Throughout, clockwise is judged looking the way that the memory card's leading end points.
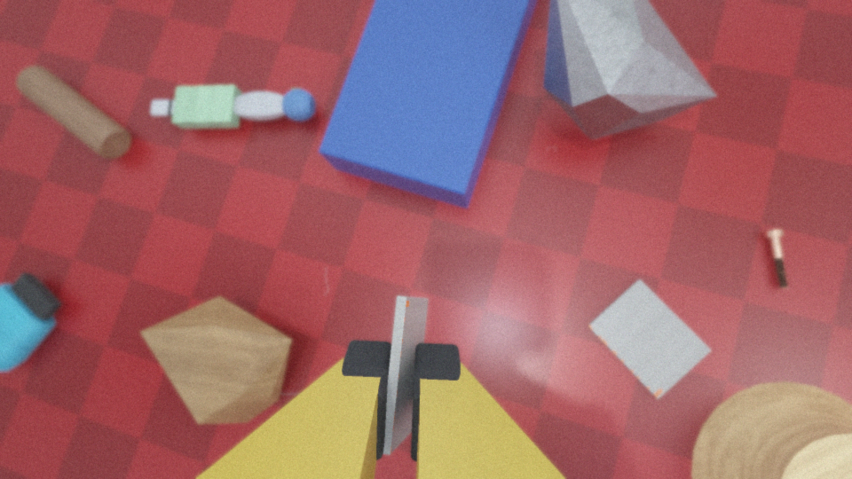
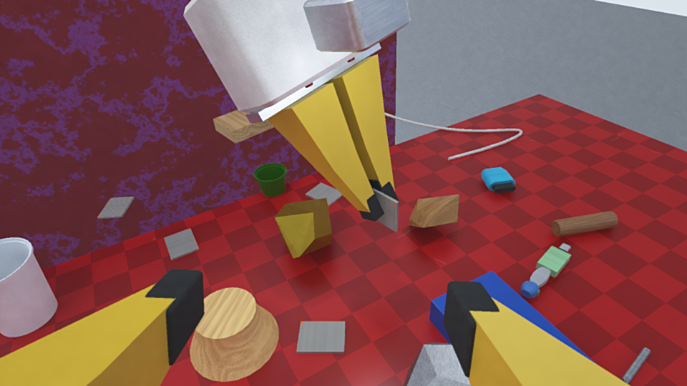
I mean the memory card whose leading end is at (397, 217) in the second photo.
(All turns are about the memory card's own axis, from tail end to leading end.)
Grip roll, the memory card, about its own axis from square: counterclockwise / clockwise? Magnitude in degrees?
Counterclockwise, 12 deg
